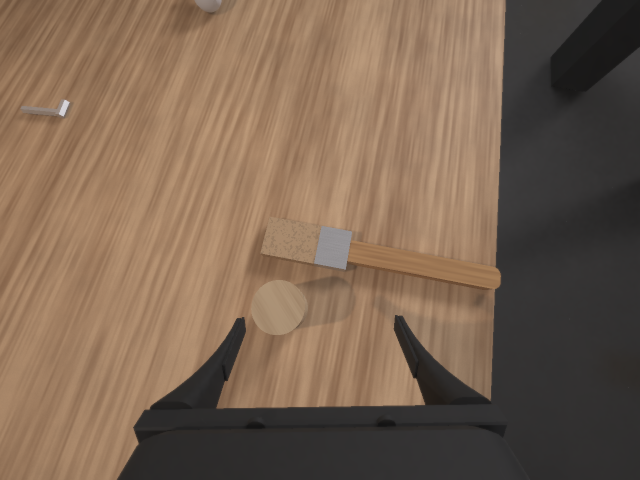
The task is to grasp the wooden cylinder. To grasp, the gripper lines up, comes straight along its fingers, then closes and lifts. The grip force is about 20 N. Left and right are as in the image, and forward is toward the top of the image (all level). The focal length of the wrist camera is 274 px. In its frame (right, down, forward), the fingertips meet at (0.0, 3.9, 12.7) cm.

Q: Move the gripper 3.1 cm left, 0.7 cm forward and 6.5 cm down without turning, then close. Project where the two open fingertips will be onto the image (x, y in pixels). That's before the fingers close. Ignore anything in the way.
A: (225, 310) and (324, 308)

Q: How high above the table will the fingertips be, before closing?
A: 3.4 cm

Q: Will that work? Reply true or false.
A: true

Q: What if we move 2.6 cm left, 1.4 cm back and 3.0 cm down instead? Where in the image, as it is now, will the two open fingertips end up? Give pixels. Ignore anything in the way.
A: (211, 348) and (335, 346)

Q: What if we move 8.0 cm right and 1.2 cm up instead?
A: (428, 325) and (590, 322)
